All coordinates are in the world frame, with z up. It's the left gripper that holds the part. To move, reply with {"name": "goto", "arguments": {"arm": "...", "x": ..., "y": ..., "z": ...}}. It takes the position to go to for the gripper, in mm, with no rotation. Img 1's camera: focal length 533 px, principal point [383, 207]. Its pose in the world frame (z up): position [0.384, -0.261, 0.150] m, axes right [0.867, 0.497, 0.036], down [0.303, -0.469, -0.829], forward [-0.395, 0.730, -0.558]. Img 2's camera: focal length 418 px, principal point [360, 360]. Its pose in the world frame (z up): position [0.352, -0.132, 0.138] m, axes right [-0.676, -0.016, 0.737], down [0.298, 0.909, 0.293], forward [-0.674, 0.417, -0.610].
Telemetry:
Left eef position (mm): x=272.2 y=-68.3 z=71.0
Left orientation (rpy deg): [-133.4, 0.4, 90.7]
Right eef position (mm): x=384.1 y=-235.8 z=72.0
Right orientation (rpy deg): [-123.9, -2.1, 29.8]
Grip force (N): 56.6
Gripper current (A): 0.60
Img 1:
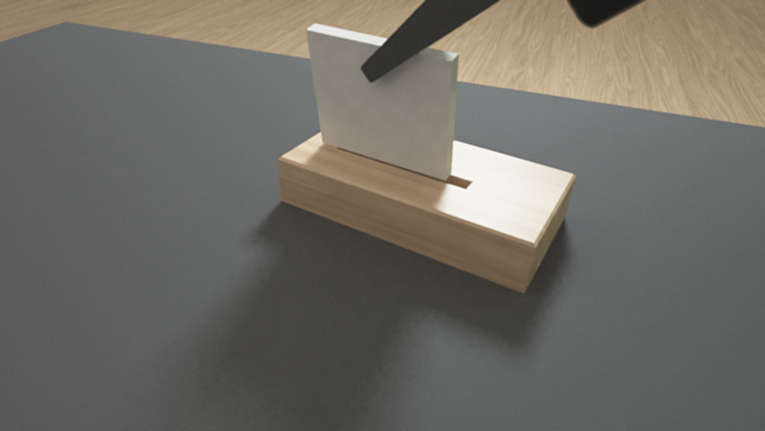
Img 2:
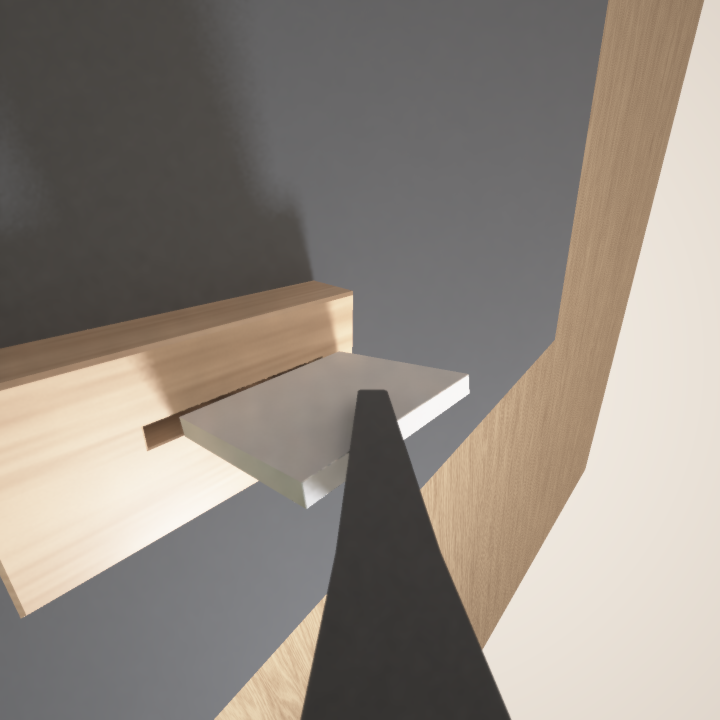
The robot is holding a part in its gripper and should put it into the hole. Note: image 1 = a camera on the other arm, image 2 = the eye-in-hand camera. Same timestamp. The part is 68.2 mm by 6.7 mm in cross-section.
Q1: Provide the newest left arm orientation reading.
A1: [-133.4, 0.4, 90.7]
